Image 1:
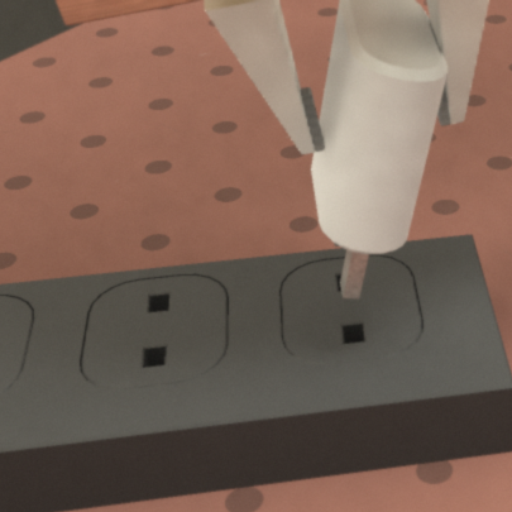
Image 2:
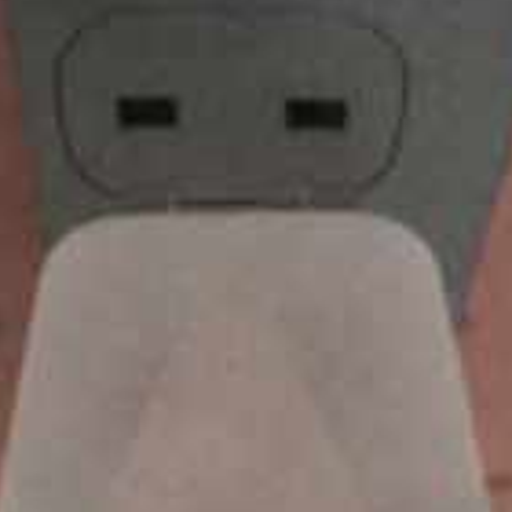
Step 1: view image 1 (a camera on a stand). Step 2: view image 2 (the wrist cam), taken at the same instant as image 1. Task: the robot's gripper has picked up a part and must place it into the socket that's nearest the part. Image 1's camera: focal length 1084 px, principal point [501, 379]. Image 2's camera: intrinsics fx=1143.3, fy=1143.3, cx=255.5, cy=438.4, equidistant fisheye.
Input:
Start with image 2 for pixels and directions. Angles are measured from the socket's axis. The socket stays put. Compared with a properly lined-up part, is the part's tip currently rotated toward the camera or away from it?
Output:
The tip is rotated 15° away from the camera.
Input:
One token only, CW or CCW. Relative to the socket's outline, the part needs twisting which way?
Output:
CW
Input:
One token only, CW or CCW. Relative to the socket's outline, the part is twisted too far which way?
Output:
CCW
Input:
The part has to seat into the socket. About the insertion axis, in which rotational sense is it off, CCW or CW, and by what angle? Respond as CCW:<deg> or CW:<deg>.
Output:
CCW:2
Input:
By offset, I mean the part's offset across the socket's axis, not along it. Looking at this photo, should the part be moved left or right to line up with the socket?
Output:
It should be moved left.
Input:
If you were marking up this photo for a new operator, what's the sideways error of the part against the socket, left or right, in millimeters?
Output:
Right, 1.1 mm
